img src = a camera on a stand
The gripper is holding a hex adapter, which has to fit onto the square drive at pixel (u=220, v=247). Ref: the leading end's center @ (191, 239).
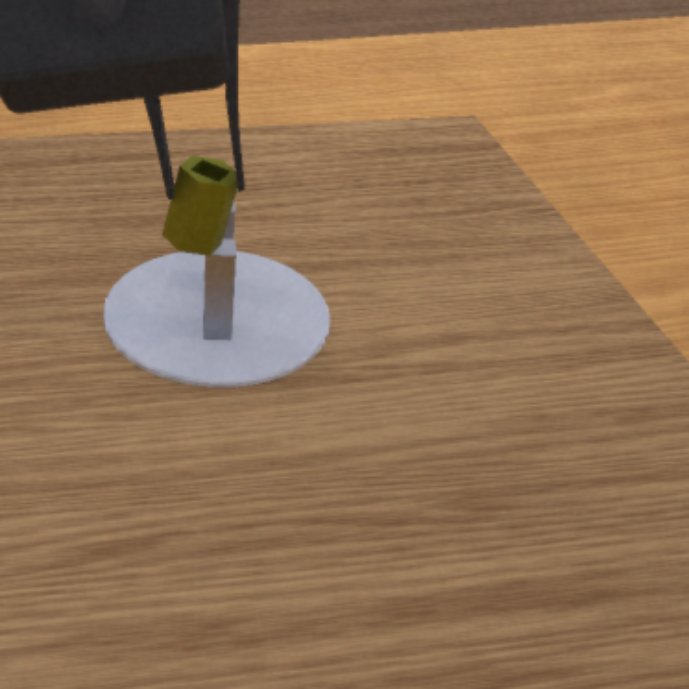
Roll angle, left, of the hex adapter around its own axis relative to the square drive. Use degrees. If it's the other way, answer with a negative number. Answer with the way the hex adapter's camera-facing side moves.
23
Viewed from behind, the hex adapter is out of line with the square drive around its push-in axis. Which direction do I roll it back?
Counterclockwise
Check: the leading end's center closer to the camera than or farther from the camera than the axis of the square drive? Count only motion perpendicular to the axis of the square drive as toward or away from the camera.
closer
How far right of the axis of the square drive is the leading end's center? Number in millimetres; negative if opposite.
-12.2
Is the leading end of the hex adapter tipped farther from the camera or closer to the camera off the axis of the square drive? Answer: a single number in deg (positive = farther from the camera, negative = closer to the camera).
-2
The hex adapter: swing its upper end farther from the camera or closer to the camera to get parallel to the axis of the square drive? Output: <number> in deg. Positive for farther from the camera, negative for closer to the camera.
-2
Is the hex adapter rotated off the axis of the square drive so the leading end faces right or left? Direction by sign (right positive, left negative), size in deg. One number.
-12
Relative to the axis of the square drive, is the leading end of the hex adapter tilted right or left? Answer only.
left
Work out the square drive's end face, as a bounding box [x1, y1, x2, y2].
[205, 238, 236, 255]
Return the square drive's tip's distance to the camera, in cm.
47.0 cm
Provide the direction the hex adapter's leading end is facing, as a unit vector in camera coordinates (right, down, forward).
[-0.23, 0.87, 0.44]
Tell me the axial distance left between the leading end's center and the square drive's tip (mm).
5.6 mm
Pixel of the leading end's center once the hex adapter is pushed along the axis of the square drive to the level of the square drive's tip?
(191, 251)
